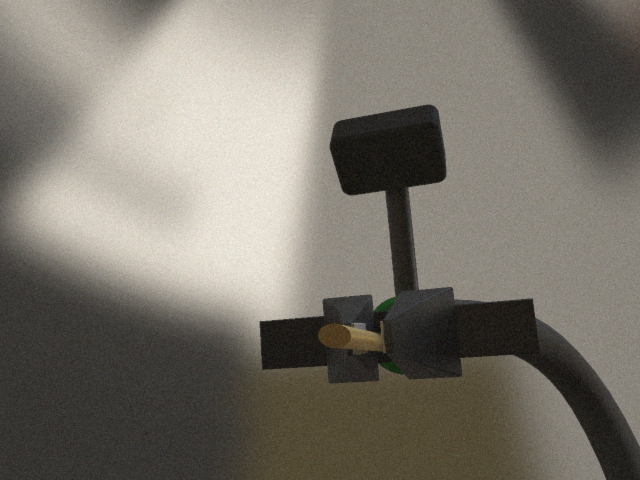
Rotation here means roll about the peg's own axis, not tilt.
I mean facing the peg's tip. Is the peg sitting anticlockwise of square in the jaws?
No
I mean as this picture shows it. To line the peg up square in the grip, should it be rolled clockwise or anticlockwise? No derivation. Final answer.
Anticlockwise
